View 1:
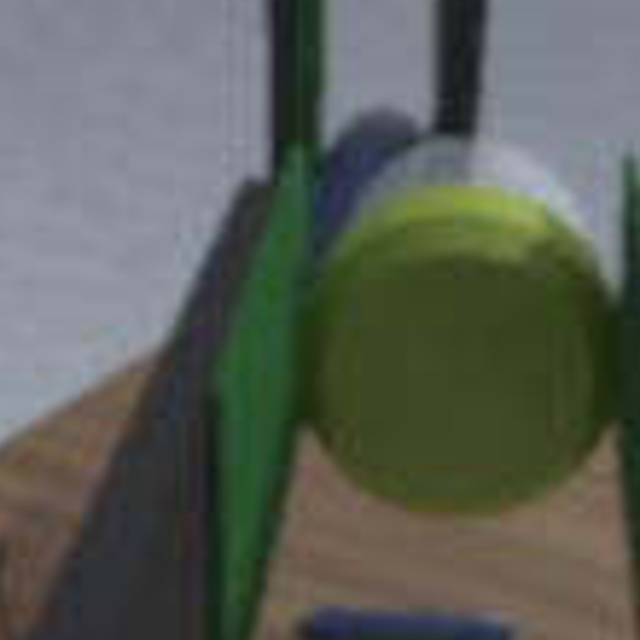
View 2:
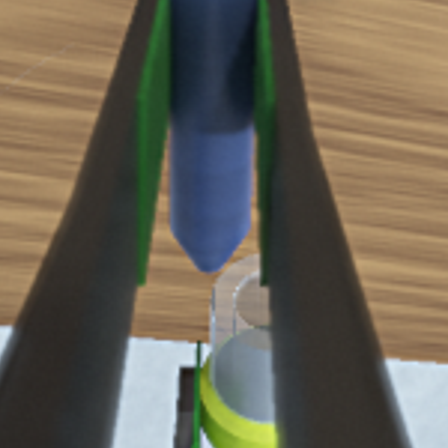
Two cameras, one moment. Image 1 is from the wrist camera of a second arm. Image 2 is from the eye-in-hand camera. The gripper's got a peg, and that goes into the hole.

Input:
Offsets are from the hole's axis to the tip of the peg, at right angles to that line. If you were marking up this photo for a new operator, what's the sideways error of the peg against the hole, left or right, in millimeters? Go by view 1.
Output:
Left, 8.3 mm

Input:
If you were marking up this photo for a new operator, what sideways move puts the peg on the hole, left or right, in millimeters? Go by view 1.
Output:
Right, 8.3 mm

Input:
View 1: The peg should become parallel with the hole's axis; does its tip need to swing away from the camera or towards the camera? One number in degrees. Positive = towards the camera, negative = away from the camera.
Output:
-7

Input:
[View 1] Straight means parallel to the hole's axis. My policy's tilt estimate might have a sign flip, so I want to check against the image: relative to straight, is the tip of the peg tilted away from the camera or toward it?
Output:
The tip is tilted toward the camera.

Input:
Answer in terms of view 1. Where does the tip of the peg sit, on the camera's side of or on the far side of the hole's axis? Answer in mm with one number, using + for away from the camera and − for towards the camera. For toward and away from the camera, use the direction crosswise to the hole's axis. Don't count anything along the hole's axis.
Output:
3.2

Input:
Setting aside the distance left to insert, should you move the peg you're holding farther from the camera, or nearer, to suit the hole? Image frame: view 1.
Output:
Nearer

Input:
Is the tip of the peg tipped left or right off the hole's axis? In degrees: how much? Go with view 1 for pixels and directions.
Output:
1° left
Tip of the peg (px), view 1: (345, 262)
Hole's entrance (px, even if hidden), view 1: (466, 254)
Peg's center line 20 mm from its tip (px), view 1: (364, 212)
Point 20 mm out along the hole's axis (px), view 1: (470, 175)
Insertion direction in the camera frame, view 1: [0.06, 0.30, -0.95]
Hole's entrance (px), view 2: (275, 299)
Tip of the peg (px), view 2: (209, 262)
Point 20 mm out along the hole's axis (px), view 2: (280, 183)
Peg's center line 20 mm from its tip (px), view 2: (211, 131)
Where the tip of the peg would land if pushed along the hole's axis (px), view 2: (209, 286)
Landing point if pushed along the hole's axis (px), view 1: (341, 281)

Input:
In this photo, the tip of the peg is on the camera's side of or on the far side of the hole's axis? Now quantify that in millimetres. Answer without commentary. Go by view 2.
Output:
2.0 mm to the far side

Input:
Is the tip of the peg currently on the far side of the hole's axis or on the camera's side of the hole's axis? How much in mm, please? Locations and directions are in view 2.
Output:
2.0 mm to the far side
